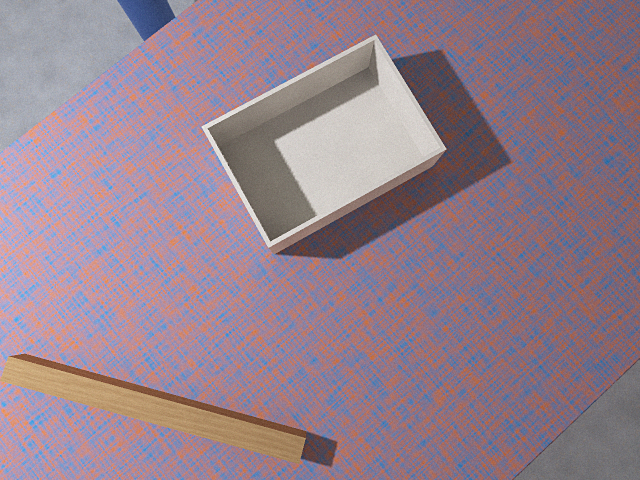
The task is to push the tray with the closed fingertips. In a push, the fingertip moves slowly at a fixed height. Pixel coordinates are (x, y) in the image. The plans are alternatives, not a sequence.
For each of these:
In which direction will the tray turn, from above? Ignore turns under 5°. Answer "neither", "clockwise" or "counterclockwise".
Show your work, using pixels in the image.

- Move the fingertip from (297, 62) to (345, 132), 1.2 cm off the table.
Center of mass: (323, 150)
Looking along the push, its line passes 2.9 cm left of the center of mass.
Pushing on the left turns it clockwise.
Answer: clockwise

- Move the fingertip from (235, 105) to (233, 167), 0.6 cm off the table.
Center of mass: (323, 150)
Looking along the push, its line passes 8.9 cm right of the center of mass.
Pushing on the right turns it counterclockwise.
Answer: counterclockwise

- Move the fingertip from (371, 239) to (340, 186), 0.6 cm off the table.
Center of mass: (323, 150)
Looking along the push, its line passes 0.1 cm left of the center of mass.
That leaves almost no lever to turn it.
Answer: neither

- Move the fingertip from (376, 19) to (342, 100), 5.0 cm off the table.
Center of mass: (323, 150)
Looking along the push, its line passes 0.1 cm left of the center of mass.
The fingertip meets that side 52° from head-on, so it slides along it, and the force ends up left of the center of mass.
That turns it clockwise.
Answer: clockwise

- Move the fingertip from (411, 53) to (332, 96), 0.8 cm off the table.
Center of mass: (323, 150)
Looking along the push, its line passes 4.8 cm right of the center of mass.
Pushing on the right turns it counterclockwise.
Answer: counterclockwise
